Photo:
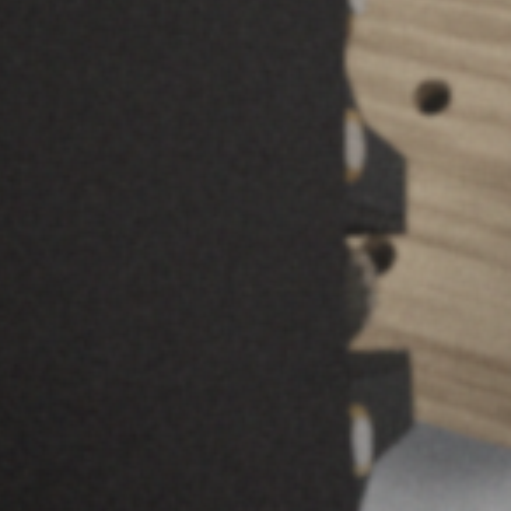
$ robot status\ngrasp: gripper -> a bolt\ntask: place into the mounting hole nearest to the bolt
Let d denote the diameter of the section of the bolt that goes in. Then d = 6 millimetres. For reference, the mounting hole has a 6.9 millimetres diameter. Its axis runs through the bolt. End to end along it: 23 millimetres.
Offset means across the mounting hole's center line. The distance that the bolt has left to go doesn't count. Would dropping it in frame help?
No

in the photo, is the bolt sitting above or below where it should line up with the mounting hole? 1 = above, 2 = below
2

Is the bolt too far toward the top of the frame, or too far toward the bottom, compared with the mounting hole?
Too far toward the bottom

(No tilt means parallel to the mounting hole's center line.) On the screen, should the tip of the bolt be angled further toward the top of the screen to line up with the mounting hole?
No
